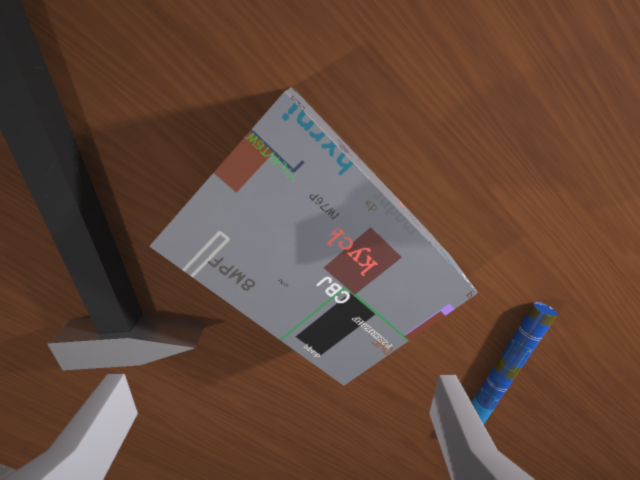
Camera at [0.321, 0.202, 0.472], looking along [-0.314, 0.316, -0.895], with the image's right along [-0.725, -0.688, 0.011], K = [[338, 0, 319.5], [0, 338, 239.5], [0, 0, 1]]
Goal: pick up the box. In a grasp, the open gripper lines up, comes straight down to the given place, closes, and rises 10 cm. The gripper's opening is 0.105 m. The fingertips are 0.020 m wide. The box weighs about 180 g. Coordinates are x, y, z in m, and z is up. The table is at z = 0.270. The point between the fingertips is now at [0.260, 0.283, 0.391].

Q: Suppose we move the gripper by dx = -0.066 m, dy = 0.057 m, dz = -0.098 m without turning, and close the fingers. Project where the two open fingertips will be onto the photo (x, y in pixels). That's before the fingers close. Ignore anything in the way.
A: [239, 360] and [384, 361]

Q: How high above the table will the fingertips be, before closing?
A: 0.023 m

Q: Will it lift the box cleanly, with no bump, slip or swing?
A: No
